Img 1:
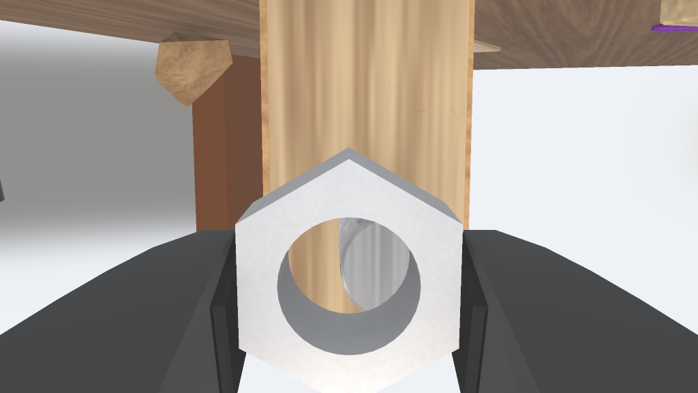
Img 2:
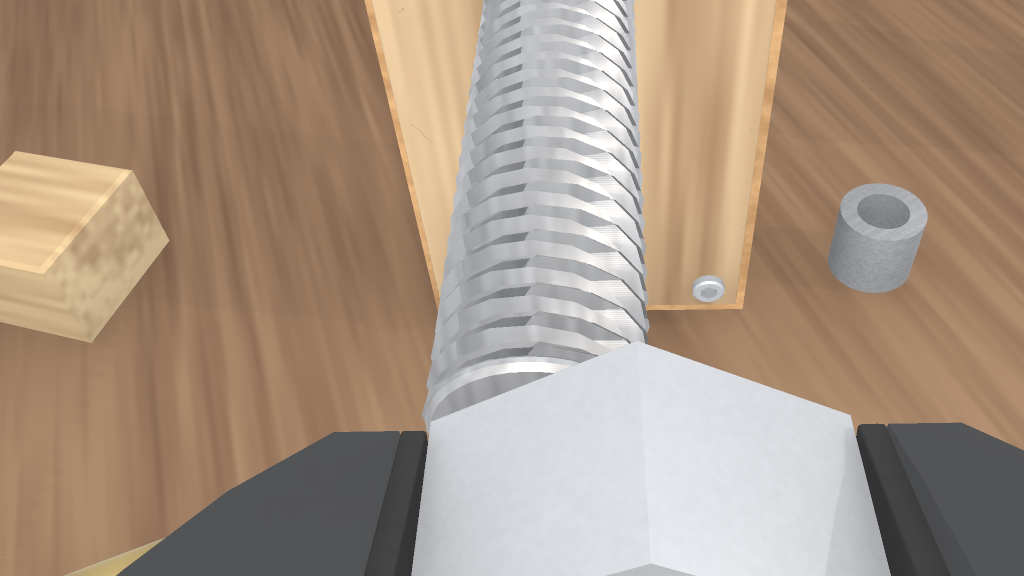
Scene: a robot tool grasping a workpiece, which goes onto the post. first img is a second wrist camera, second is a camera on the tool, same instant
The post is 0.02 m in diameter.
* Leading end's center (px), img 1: [348, 255]
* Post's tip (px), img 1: [395, 269]
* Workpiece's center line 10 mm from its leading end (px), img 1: [348, 273]
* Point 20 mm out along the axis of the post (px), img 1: [408, 304]
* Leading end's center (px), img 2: [635, 479]
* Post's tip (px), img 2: [537, 435]
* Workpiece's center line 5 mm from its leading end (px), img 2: [638, 533]
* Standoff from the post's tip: 2.5 mm
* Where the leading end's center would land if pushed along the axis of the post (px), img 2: [634, 454]
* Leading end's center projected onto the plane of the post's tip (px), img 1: [348, 252]
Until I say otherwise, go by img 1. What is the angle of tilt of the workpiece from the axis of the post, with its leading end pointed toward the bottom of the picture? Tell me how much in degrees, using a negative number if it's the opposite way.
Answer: -2
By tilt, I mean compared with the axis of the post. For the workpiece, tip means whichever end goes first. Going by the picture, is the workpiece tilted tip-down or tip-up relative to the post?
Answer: tip-up
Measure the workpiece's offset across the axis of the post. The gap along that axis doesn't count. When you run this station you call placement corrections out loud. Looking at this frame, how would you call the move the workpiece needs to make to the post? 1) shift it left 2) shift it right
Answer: 2
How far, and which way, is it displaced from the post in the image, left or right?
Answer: 8.2 mm left
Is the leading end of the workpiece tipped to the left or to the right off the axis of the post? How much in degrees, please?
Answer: 1° right
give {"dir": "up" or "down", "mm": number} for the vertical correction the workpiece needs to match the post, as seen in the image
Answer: {"dir": "down", "mm": 3.0}
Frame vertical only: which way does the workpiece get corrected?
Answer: Toward the bottom
